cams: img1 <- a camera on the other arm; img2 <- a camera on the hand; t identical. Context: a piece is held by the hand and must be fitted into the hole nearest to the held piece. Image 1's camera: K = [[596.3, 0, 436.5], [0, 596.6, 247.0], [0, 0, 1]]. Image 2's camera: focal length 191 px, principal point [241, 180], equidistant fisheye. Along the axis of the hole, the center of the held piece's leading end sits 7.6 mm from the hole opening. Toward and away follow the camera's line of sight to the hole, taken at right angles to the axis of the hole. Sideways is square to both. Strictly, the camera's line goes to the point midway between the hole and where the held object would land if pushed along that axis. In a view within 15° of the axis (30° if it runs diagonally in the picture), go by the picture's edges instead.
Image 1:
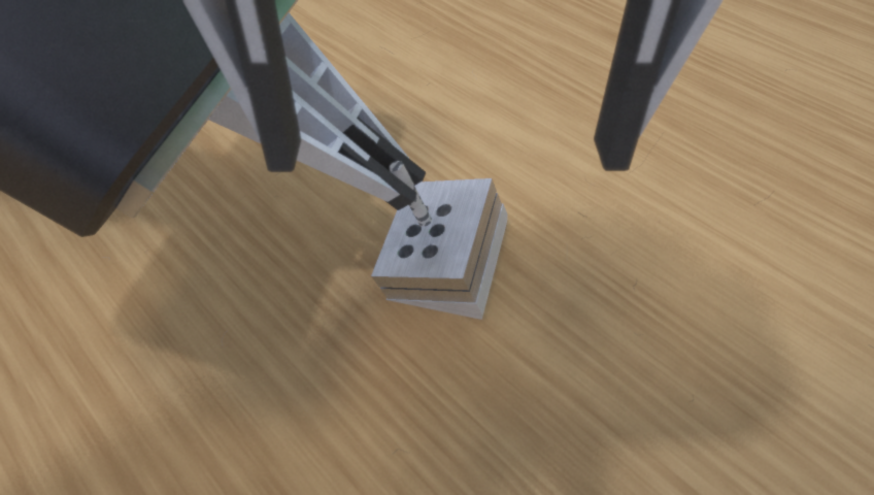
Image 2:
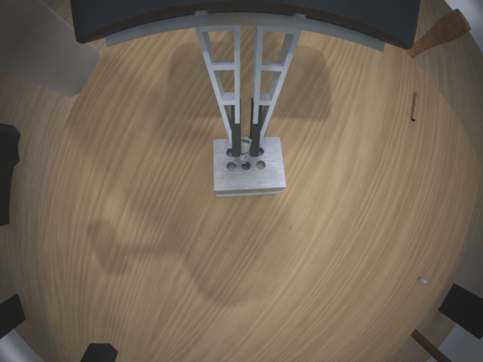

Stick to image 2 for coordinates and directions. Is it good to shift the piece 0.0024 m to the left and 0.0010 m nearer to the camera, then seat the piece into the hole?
Not yet. That move goes the wrong way. Swing the piece's rear end 2° to the left, pivoting on its tip. Shift the piece 0.0024 m to the right and 0.0010 m nearer to the camera. Then push it straight in.

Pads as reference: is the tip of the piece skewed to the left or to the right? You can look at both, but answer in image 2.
Left
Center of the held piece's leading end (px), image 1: [426, 222]
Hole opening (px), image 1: [436, 230]
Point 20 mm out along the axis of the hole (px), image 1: [419, 198]
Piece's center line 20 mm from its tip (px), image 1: [407, 187]
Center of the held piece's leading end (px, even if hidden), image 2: [243, 160]
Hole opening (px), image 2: [246, 165]
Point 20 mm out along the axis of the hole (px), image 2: [247, 155]
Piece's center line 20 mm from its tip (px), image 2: [245, 148]
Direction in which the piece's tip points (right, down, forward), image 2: [-0.05, 0.26, 0.96]
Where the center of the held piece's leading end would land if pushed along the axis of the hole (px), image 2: [242, 163]
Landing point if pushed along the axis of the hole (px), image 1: [432, 234]

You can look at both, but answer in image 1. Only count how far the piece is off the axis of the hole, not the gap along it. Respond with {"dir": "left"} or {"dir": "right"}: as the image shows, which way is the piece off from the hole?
{"dir": "left"}

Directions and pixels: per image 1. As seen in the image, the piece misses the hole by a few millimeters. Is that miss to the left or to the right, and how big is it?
To the left, 2.4 mm

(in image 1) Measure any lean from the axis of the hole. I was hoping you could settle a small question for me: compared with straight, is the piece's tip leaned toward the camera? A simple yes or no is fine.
Yes

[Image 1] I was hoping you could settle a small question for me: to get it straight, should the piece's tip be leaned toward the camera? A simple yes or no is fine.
No
